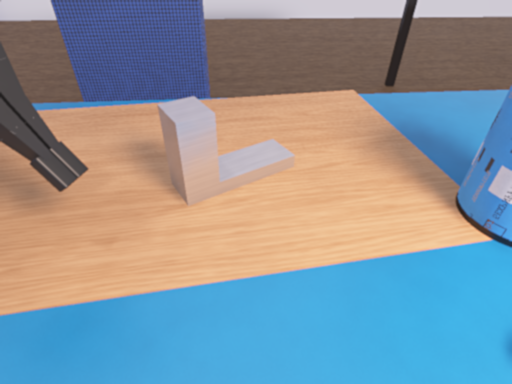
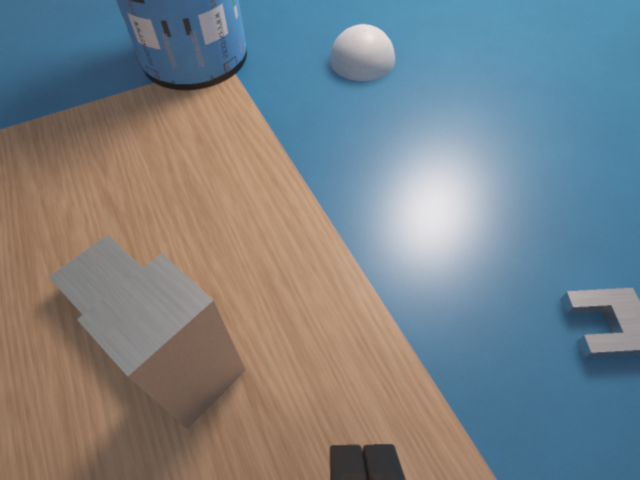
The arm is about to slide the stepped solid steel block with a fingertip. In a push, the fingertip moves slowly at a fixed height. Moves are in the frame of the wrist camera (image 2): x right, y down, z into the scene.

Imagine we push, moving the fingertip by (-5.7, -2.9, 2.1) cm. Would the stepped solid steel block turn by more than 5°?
No.
